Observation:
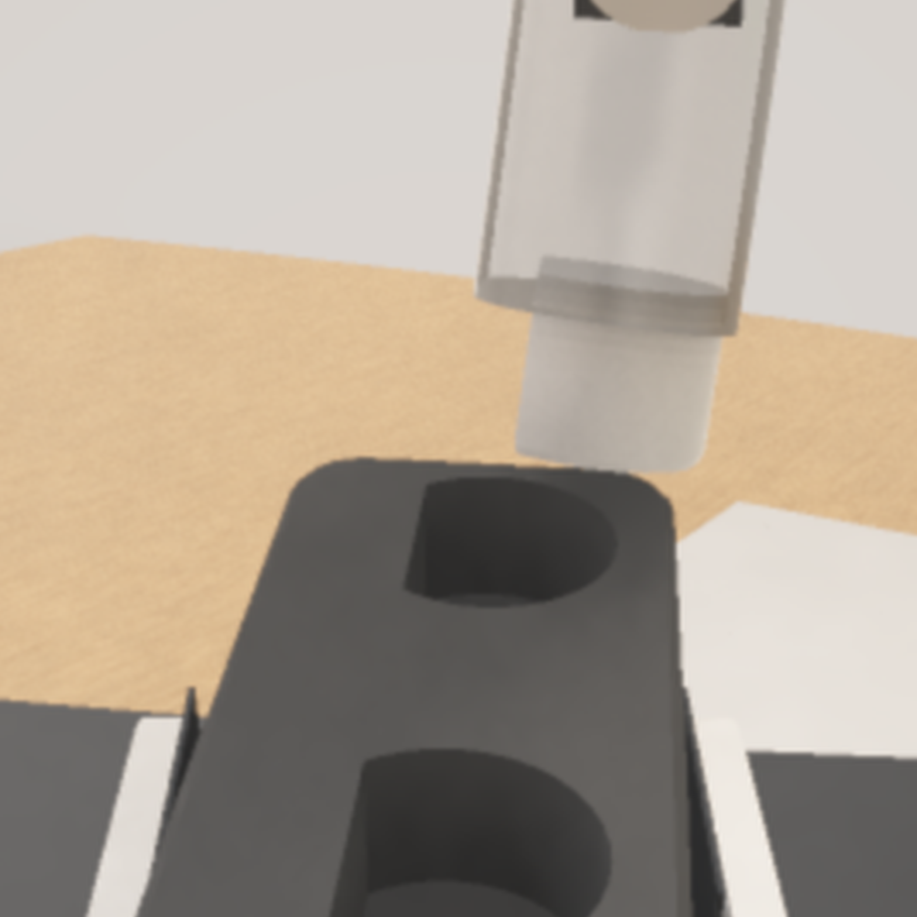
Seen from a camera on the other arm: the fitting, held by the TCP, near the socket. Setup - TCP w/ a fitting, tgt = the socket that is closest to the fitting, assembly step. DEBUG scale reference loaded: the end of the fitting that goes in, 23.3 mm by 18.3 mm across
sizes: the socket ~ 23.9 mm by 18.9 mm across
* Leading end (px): [584, 443]
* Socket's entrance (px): [489, 537]
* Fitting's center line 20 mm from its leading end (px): [613, 240]
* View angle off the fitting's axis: 79 degrees
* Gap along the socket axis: 4.4 mm
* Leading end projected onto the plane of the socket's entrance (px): [582, 483]
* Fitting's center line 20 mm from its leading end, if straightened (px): [593, 250]
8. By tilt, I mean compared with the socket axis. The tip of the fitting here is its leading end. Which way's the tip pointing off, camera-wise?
Toward the camera.
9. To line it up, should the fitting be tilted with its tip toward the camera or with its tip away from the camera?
Tilt it 16° with its tip away from the camera.
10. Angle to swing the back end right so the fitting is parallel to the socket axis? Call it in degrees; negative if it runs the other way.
-6
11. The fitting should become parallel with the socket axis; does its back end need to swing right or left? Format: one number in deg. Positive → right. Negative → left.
-6
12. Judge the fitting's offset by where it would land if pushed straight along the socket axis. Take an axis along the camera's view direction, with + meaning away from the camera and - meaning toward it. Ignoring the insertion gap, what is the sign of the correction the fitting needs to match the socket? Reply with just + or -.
-
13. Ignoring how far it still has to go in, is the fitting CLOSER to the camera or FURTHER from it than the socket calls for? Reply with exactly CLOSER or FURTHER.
FURTHER
